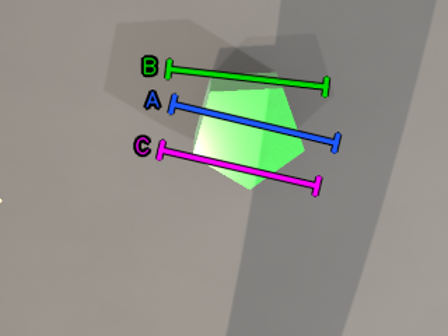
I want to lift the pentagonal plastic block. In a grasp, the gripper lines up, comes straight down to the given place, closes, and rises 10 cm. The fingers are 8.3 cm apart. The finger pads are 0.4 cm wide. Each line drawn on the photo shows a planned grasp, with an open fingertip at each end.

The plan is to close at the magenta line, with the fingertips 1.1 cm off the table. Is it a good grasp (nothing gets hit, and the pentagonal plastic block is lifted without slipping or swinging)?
No
